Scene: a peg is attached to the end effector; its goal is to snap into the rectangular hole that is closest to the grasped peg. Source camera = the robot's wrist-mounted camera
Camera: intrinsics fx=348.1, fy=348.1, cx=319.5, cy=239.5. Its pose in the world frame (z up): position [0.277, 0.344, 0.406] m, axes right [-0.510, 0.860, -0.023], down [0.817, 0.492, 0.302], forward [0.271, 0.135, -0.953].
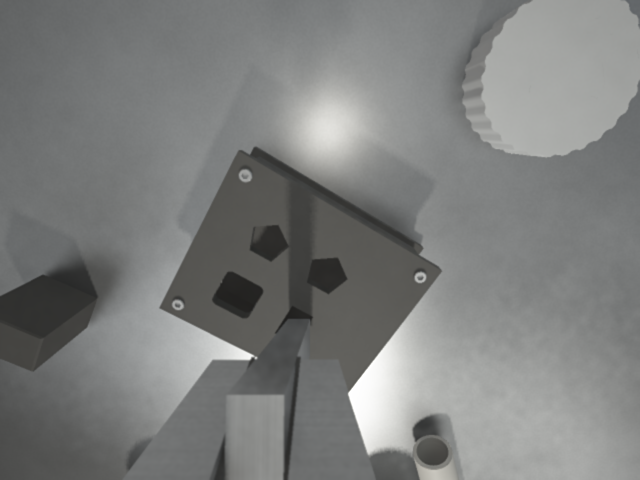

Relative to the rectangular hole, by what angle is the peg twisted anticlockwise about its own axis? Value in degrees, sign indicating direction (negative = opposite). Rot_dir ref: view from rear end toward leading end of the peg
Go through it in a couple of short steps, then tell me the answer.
Across its leading end, its midline runs from x=288, y=336 to x=310, y=336
Matched to the rectangular hole, that would run from x=289, y=330 to x=308, y=342
So it's rolled about 31° anticlockwise
=> +31
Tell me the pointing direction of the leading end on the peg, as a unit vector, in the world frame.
[0.34, 0.20, -0.92]
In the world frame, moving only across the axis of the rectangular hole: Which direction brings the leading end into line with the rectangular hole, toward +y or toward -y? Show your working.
Move to the right ≈ -2.5 mm, along [-0.37, 0.93, 0.00]
Move away from the viewer ≈ -1.0 mm, along [0.93, 0.37, 0.00]
y: -2.5 × 0.93 + -1.0 × 0.37 = -2.7 mm
=> -y
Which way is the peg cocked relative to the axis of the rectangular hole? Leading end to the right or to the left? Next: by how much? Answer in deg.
Right, 3°
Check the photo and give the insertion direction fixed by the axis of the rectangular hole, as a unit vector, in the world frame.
[0.00, 0.00, -1.00]
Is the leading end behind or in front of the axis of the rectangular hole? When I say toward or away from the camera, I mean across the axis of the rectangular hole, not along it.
Behind
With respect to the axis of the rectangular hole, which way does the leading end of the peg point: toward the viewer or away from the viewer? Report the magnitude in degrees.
Away, 23°
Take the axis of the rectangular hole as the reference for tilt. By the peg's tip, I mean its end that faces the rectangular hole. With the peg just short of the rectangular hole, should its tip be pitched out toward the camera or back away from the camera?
Out toward the camera
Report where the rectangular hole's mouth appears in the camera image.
x=293, y=325
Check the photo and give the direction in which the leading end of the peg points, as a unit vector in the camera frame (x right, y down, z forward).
[0.02, 0.09, 1.00]
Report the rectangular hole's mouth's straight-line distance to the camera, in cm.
12.9 cm
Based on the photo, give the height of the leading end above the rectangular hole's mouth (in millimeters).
5.1 mm
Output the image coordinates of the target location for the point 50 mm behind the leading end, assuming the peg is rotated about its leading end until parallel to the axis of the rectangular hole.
x=280, y=471
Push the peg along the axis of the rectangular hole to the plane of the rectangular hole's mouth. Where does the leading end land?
x=300, y=328
